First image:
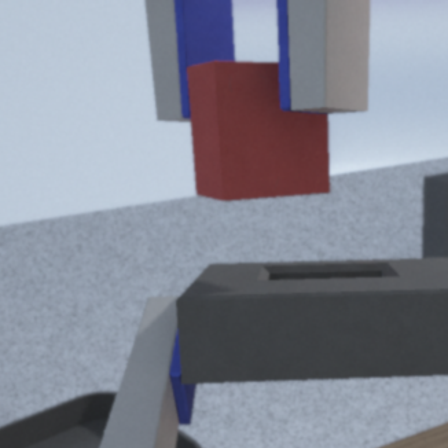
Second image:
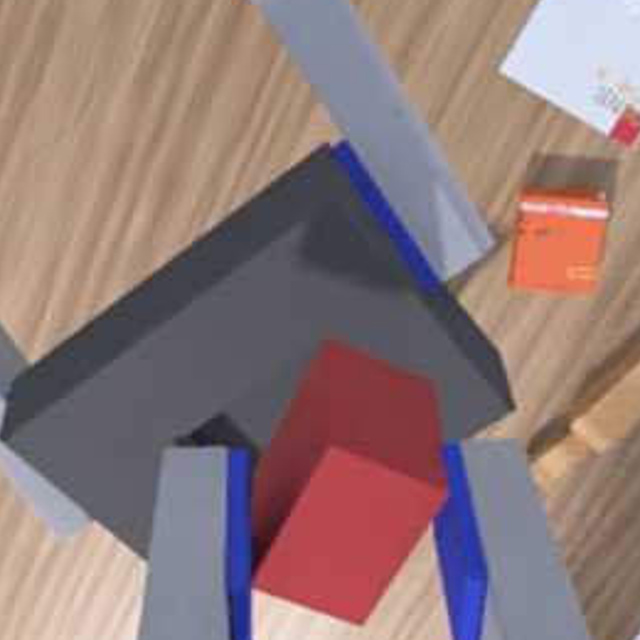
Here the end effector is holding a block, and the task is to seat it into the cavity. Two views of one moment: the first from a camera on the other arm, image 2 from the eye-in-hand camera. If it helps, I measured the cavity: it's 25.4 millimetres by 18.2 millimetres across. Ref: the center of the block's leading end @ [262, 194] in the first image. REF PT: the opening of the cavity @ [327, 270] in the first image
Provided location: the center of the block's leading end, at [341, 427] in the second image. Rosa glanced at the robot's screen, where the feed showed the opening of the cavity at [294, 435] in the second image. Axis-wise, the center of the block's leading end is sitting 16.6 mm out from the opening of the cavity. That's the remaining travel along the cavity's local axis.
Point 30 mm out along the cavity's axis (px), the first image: [323, 124]
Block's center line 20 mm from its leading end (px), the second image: [345, 520]
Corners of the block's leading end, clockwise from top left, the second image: [326, 336], [434, 381], [355, 510], [253, 471]
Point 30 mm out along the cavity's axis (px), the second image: [301, 574]
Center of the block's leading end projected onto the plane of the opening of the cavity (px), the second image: [334, 357]
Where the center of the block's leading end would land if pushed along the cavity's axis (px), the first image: [266, 277]
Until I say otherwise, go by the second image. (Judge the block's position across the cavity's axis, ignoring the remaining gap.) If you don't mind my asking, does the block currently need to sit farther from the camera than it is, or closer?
farther
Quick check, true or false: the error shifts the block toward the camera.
True
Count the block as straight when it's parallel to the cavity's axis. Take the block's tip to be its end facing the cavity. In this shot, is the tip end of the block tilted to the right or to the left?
It's tilted to the right.
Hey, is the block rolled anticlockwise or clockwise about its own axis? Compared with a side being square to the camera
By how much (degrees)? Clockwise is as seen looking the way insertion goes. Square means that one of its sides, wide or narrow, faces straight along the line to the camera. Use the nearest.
Clockwise, 28°
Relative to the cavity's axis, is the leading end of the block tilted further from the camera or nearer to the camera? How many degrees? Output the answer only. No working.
Further, 3°
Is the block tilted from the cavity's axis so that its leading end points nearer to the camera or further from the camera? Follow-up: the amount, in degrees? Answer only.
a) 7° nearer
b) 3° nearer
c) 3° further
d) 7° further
c
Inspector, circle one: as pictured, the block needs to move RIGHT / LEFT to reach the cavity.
Left
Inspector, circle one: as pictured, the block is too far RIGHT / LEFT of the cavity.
Right
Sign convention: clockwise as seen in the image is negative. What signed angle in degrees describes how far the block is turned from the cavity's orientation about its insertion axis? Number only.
27
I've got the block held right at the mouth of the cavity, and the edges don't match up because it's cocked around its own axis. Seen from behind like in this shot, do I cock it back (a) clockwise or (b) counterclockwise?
a
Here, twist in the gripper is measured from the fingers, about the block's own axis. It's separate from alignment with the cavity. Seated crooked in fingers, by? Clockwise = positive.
+26°
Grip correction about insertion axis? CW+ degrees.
-26°
